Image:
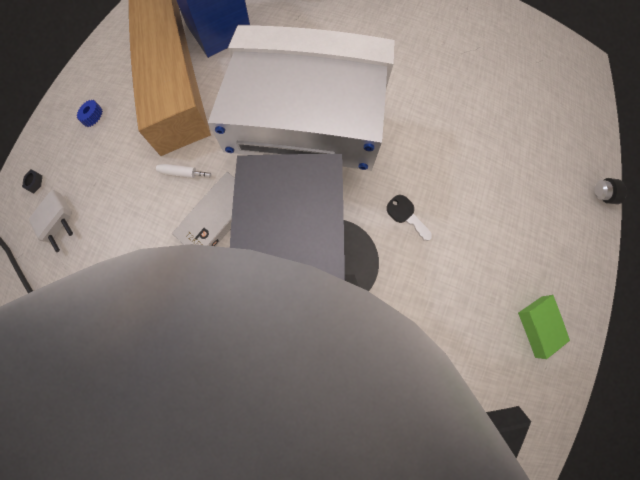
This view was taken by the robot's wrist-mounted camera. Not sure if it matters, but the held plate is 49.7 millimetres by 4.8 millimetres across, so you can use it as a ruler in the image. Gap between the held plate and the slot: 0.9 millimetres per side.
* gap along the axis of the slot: 12 mm
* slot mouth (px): [285, 151]
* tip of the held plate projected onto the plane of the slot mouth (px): [293, 134]
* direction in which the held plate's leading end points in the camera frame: [0.00, -0.97, 0.23]
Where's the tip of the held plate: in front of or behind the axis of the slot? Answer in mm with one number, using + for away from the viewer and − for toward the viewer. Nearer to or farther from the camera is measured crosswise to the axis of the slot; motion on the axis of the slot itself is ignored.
-20
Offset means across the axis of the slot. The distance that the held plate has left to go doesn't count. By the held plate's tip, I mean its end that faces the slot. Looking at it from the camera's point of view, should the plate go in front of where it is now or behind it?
behind
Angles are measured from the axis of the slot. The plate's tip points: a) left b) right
a
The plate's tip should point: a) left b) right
b
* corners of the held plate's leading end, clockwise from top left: [237, 155], [342, 153], [341, 158], [239, 159]
